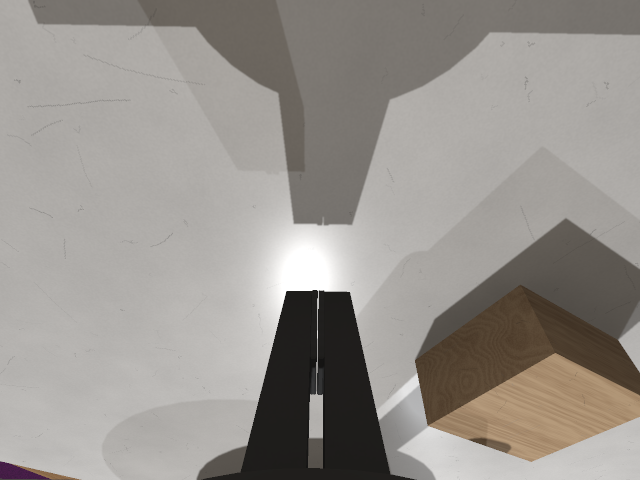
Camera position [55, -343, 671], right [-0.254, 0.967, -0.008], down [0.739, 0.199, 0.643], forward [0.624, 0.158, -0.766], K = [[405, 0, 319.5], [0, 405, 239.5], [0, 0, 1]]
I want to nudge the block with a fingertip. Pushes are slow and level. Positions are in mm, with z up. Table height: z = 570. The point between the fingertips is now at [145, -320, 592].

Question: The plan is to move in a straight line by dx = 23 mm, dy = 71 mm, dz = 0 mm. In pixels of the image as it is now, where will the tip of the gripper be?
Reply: [494, 383]

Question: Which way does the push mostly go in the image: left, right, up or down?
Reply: right

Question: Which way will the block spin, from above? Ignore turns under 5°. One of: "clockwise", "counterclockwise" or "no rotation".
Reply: no rotation

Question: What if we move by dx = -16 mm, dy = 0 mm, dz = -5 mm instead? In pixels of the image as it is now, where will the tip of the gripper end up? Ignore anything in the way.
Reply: [332, 261]

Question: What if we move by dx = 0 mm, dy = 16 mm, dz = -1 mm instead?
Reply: [370, 315]

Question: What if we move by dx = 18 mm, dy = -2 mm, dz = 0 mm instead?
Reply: [296, 343]

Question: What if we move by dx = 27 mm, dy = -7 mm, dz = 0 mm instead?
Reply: [277, 357]

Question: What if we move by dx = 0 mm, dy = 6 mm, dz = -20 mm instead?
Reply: [334, 266]

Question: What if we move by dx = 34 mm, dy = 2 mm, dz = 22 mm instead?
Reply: [295, 437]

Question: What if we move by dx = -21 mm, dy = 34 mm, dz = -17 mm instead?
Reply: [441, 242]
